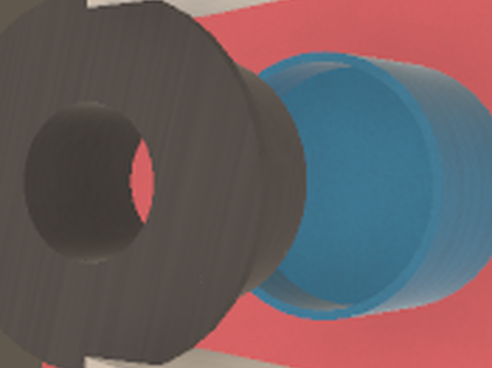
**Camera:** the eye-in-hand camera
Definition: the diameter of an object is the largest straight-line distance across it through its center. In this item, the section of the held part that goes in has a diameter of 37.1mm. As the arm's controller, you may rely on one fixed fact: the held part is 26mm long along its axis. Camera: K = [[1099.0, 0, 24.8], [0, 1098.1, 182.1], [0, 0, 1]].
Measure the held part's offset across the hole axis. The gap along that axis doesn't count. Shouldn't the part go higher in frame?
No
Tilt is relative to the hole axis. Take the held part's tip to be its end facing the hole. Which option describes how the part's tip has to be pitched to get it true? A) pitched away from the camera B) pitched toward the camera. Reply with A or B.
B
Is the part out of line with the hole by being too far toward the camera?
No
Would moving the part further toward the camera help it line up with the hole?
Yes
